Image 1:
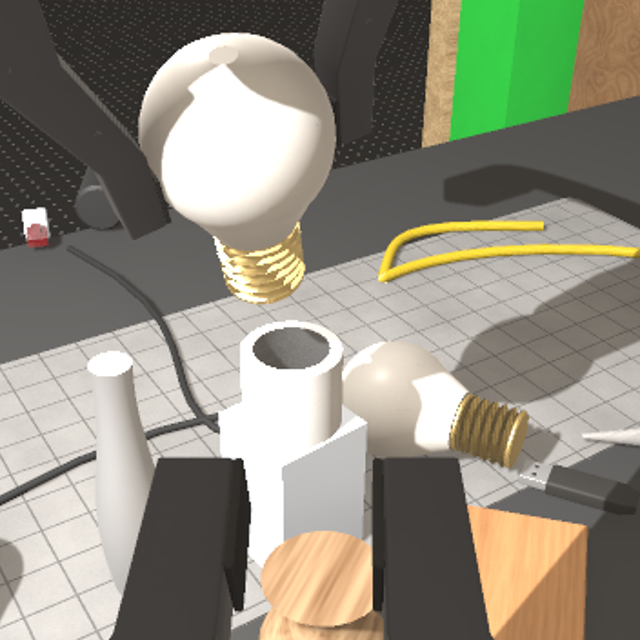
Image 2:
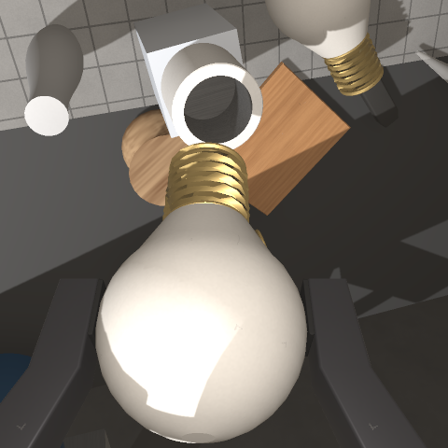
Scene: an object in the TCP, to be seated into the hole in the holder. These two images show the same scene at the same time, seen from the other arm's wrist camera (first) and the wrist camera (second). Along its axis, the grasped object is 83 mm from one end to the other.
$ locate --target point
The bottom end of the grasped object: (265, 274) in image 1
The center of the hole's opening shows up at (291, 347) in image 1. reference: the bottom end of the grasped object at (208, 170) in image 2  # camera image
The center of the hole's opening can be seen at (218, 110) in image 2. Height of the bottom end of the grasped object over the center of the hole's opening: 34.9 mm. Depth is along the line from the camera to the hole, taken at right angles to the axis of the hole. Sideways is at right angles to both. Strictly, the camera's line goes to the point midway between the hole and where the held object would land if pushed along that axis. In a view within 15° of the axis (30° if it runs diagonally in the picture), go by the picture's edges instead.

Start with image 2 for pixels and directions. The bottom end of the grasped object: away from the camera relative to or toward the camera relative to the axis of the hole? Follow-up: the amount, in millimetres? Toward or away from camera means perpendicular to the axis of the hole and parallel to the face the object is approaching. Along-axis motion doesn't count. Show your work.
Image 2: leading end at (208, 170), hole at (218, 110)
Image 1: leading end at (265, 274), hole at (291, 347)
Let g be the gap along the axis, d the offset away from image 2's camera, and s the offset to the right in image 2
s ≈ -13.3 mm
In image 2 it looks 13.7 mm out along the axis: 0.41 g + 0.91 d + 0.08 s = 13.7
In image 1 it looks 23.2 mm out along the axis: 0.83 g - 0.34 d + 0.43 s = 23.2
Solving: g = 35.0 mm, d = 0.4 mm
Answer: Away, 0.4 mm
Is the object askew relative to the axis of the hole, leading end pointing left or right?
Right
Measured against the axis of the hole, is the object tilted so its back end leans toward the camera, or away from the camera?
Away
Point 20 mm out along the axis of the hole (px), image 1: (290, 297)
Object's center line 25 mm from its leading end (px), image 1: (254, 219)
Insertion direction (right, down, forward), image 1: [-0.03, 0.83, 0.56]
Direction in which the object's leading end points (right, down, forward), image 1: [0.04, 0.57, 0.82]
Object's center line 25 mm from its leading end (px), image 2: (206, 230)
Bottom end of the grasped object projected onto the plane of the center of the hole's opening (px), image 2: (188, 129)
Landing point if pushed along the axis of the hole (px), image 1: (267, 365)
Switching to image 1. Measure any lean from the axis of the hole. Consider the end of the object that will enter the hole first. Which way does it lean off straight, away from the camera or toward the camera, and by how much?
Away from the camera, 21°
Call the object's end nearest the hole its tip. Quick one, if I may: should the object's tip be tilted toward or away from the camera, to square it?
Toward
